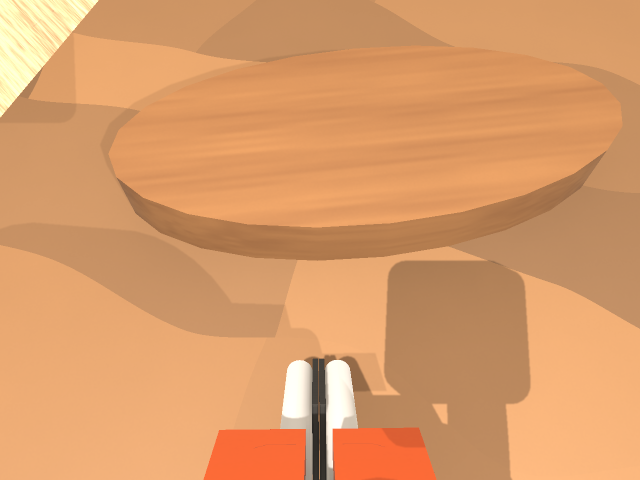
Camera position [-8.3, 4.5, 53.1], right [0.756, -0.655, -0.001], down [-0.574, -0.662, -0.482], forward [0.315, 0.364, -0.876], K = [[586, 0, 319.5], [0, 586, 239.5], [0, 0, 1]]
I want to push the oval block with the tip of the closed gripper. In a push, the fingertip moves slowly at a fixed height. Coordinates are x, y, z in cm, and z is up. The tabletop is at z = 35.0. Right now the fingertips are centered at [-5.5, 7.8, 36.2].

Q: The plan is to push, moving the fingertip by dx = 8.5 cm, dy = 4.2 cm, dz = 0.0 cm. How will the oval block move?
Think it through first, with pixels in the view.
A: The push goes from [318, 392] to [420, 149].
In the view, it goes mostly up.
The center of mass is at [368, 148].
The push's line passes right of the center of mass.
Pushing up, right of the center of mass, turns it counterclockwise.
Answer: It slides, and turns counterclockwise by about 20° (seen from above).
